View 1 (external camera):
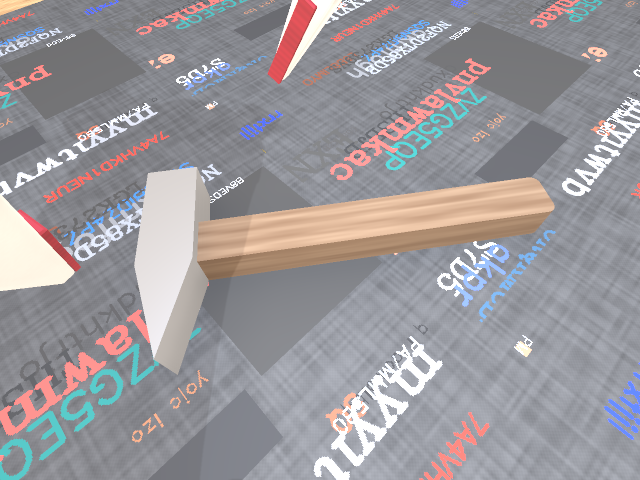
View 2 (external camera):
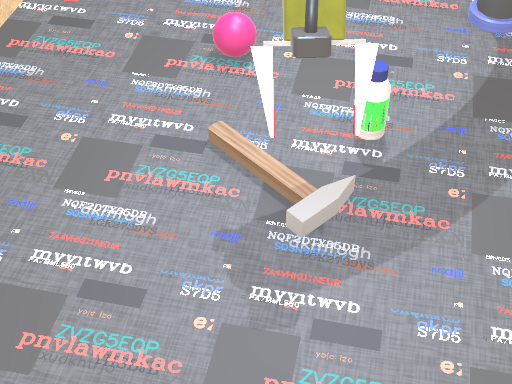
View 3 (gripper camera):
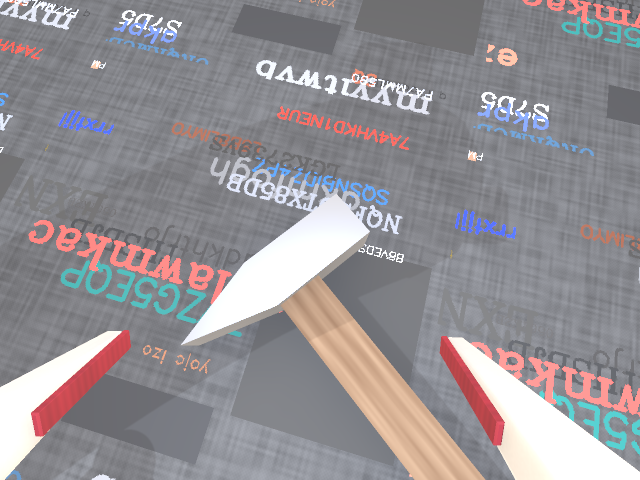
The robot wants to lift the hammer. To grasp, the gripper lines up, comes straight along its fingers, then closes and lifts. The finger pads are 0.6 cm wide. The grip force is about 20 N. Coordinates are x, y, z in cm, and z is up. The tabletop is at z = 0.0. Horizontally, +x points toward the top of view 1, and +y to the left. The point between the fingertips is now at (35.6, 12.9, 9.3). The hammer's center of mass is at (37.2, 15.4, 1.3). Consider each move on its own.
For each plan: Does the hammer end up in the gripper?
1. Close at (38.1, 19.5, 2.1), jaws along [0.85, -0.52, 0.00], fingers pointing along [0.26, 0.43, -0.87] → No.
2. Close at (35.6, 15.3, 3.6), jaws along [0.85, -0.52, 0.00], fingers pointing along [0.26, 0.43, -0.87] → No.
